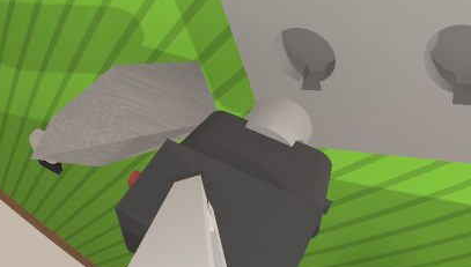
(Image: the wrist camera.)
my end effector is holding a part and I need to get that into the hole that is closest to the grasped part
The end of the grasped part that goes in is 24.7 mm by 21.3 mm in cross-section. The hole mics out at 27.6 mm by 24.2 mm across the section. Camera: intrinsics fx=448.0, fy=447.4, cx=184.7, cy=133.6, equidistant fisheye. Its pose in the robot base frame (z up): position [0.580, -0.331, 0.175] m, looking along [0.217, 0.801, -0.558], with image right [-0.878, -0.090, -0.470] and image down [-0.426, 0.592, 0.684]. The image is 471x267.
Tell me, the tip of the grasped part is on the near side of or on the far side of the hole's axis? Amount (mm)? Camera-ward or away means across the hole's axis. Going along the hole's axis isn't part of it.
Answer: Far side, 6.6 mm
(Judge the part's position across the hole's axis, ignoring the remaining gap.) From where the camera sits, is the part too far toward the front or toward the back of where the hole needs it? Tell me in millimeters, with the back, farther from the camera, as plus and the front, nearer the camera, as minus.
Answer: +6.6 mm
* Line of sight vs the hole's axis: 40 degrees
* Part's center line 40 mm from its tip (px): [229, 213]
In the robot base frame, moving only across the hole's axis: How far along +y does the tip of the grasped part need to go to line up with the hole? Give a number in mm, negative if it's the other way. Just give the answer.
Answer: -6.8
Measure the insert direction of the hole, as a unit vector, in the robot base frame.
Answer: [0.00, 0.00, -1.00]
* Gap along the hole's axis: 25.8 mm
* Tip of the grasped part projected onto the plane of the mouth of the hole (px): [305, 73]
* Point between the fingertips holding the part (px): [219, 227]
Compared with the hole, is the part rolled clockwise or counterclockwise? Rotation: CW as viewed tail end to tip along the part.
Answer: Clockwise
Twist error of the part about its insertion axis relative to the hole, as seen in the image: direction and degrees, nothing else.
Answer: clockwise 23°
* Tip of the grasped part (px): [282, 119]
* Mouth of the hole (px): [303, 56]
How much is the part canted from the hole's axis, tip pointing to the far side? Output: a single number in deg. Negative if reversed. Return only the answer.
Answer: -1
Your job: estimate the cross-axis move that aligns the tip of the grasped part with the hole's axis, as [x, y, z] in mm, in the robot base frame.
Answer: [3.2, -6.8, 0.0]
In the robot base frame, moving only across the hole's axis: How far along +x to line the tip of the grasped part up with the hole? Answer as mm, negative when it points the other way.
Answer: 3.2
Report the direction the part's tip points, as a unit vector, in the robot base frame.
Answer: [-0.03, -0.02, -1.00]
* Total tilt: 2 degrees
